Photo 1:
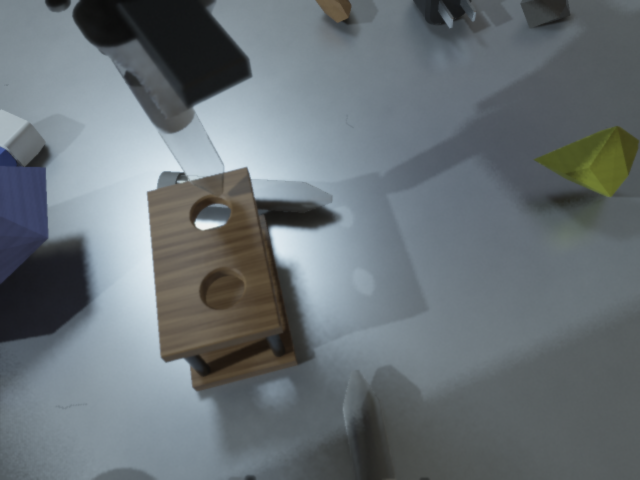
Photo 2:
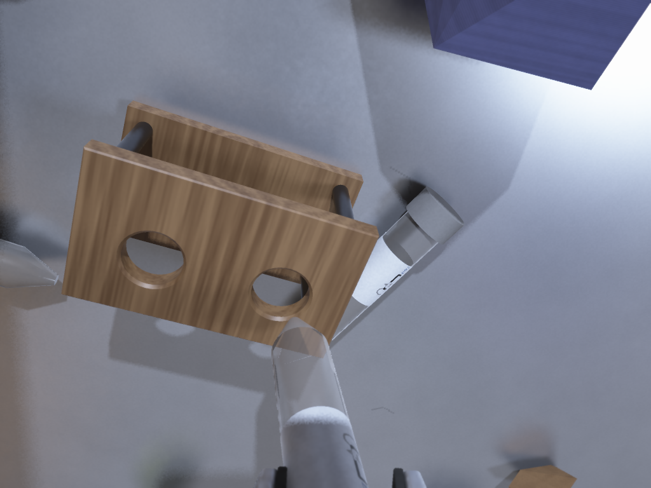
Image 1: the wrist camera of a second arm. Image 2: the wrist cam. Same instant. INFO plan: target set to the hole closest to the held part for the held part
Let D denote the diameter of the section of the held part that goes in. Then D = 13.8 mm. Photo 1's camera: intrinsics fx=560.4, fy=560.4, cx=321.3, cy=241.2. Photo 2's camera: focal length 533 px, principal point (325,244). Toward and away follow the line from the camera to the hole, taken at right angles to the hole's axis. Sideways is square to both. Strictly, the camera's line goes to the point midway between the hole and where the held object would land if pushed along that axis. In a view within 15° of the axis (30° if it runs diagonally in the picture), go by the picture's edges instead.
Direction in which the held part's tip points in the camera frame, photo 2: [-0.16, -0.42, 0.89]
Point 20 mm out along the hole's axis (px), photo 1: (195,180)
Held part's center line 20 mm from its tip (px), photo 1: (198,157)
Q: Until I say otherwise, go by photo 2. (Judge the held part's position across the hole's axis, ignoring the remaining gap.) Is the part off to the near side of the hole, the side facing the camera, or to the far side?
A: far
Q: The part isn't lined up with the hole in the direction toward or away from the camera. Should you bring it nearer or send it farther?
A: Nearer
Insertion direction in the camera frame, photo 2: [-0.05, -0.49, 0.87]
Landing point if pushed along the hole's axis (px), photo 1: (221,197)
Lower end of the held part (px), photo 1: (218,192)
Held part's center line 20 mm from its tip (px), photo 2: (304,371)
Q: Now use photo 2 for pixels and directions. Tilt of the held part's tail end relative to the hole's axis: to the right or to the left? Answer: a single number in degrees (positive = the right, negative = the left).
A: +6
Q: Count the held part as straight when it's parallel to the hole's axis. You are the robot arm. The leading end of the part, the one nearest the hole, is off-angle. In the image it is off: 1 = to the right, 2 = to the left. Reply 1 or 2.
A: 2
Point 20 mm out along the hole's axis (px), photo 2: (278,345)
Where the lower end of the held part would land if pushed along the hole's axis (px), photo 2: (294,314)
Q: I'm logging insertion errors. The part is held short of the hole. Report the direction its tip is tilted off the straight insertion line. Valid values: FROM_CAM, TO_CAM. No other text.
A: FROM_CAM
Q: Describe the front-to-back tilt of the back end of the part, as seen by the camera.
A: Leaning toward the camera
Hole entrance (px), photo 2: (280,295)
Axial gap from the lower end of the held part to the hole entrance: 3.4 mm
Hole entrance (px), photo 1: (210,212)
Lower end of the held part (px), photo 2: (294,322)
